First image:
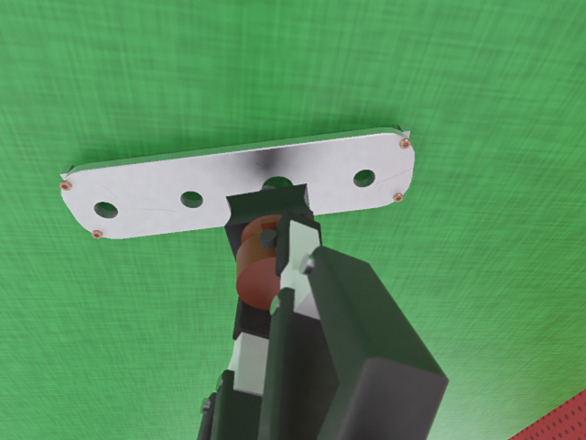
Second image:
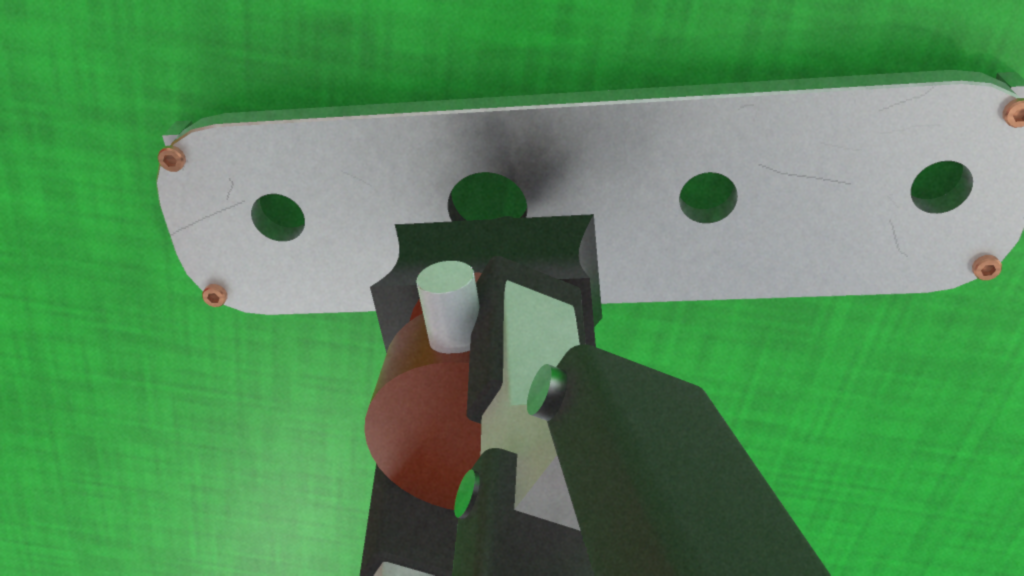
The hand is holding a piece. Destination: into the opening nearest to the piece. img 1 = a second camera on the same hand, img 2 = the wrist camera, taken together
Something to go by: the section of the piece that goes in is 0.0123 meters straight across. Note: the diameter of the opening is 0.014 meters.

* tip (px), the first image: (268, 192)
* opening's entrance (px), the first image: (277, 189)
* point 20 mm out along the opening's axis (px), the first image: (280, 220)
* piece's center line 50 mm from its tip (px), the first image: (277, 284)
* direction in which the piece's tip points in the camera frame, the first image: [-0.10, -0.65, 0.75]
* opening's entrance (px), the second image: (487, 208)
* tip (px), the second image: (508, 233)
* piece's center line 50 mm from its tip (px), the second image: (466, 440)
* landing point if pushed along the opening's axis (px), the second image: (510, 220)
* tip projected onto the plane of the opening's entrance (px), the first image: (268, 185)
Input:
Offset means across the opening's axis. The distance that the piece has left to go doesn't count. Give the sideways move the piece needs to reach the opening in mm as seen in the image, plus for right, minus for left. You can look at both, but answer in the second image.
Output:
-4.4 mm
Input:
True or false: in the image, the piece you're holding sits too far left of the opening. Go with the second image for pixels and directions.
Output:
False
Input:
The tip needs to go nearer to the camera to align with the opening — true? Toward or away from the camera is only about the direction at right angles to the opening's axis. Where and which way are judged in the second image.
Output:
yes
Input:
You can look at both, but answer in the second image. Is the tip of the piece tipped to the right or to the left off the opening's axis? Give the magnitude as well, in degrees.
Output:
right, 1 degree
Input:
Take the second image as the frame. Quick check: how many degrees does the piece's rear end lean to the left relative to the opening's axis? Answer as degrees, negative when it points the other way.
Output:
1
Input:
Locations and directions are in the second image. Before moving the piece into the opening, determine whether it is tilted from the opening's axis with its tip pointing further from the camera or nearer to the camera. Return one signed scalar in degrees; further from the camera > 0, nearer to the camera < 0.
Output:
-2
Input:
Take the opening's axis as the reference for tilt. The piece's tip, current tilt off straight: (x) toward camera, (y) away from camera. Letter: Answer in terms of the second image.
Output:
x
